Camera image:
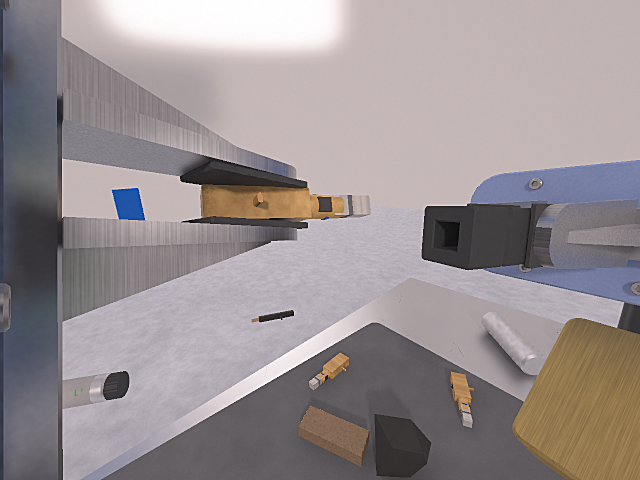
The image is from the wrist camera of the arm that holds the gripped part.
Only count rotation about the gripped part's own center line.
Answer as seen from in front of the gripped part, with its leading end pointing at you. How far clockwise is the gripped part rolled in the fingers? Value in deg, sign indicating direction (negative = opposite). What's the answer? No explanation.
+4.1
